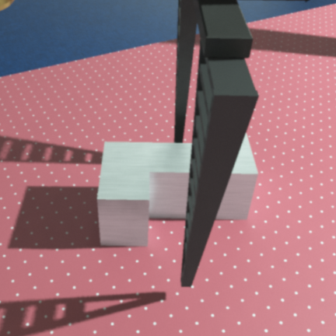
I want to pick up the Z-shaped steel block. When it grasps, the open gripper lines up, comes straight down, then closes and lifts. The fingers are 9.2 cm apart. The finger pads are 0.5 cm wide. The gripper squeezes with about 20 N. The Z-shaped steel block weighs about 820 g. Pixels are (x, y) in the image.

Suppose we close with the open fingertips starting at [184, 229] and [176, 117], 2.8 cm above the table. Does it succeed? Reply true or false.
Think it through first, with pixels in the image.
Way in: clear.
The fingers overlap it by 0.6 cm from their tips.
Width at the pads: 2.4 cm
Once gripped, the pads press on it head-on.
Weight: about 820 g
Center of mass: [176, 180], 0.2 cm horizontally from the middle of where it's gripped
The pads can hold that.
Answer: true
